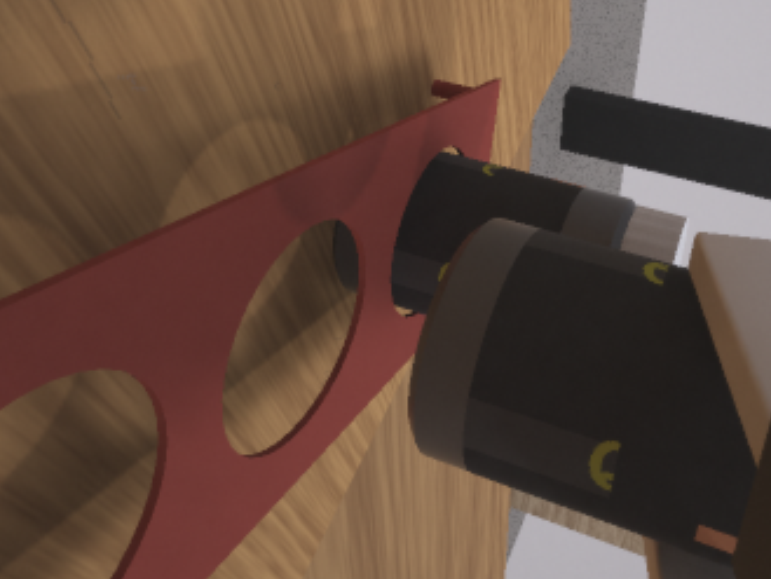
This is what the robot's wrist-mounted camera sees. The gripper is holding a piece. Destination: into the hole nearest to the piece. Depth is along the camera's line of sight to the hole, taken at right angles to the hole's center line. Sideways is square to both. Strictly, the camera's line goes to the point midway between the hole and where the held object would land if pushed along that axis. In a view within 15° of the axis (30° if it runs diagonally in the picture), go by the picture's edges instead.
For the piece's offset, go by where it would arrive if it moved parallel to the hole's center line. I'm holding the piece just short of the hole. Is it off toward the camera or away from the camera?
It's off toward the camera.
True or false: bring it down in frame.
True
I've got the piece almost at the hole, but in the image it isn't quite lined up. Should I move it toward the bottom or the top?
bottom
